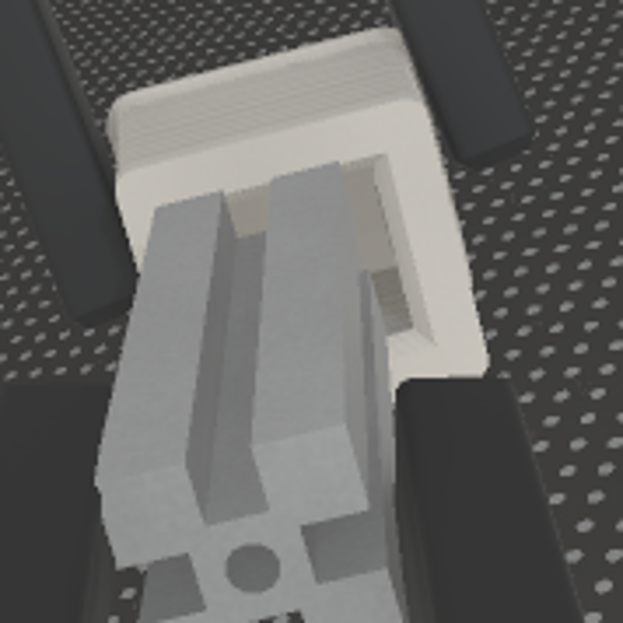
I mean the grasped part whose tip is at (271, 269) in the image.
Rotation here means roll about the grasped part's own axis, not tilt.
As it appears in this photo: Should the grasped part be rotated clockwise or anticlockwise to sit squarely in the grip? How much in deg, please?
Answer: Clockwise, 15 degrees
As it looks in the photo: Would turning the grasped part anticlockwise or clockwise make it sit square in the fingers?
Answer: Clockwise
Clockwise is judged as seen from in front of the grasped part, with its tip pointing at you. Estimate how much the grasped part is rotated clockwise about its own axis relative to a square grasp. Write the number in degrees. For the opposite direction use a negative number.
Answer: 15
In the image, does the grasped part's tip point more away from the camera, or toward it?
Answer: Away
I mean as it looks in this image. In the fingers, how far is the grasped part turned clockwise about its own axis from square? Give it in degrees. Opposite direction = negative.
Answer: -15
